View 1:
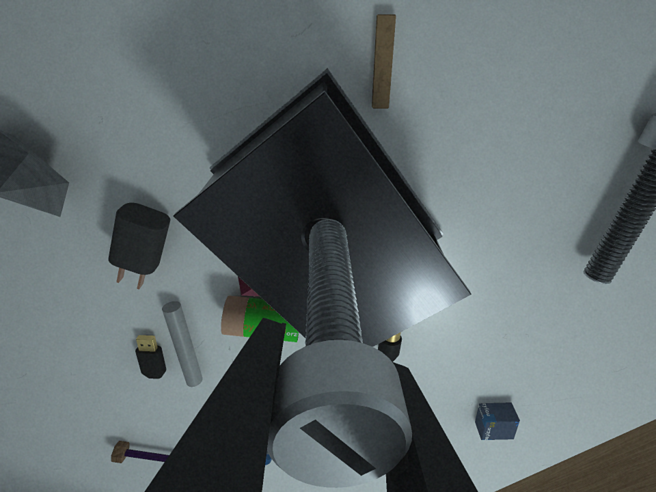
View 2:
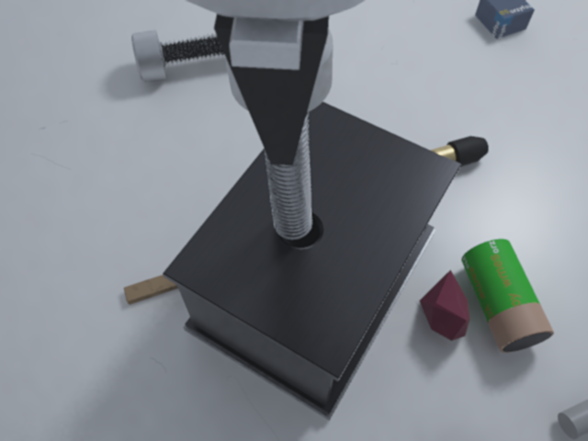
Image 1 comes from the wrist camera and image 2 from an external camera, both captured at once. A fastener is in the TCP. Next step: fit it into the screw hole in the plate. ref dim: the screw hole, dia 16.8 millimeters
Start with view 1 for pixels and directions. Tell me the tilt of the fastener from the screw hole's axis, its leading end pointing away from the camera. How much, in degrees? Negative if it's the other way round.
2
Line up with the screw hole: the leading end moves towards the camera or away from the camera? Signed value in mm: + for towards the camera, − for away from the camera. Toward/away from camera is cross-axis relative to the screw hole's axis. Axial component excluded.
-3
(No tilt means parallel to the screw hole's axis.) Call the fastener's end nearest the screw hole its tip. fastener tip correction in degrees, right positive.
2
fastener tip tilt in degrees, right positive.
-2
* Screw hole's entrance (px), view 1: (323, 237)
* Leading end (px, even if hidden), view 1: (328, 234)
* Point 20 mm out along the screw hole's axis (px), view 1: (322, 262)
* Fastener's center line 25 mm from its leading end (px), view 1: (329, 265)
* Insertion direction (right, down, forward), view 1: [0.00, -0.51, 0.86]
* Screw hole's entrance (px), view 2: (300, 229)
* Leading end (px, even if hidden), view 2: (292, 224)
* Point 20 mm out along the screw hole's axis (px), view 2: (301, 203)
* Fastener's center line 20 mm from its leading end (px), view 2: (290, 197)
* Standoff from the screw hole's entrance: 2 mm
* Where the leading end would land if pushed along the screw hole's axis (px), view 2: (292, 227)
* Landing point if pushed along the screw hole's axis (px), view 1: (328, 232)
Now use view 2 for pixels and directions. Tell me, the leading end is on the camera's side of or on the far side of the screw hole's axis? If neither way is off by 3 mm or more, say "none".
none
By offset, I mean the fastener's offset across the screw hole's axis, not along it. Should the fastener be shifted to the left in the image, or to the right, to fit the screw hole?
It should be shifted to the right.
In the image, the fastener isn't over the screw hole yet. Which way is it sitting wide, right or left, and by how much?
Left, 3 mm
